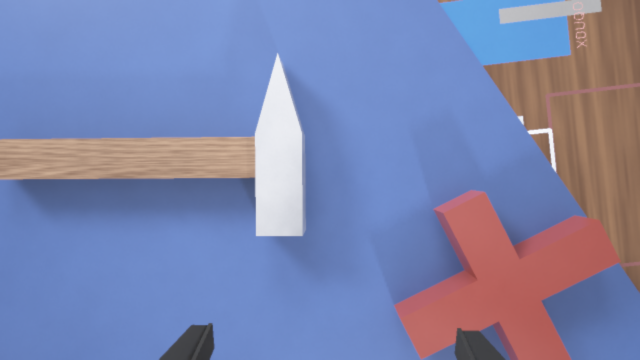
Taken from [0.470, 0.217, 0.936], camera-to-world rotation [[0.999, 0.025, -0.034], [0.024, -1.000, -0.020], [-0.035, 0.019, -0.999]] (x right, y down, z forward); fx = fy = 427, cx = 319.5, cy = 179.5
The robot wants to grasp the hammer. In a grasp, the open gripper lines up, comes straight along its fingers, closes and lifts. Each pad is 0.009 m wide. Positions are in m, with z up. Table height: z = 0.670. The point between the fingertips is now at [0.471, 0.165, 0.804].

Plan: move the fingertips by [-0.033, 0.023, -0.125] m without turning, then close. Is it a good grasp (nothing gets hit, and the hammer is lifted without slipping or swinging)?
Yes.
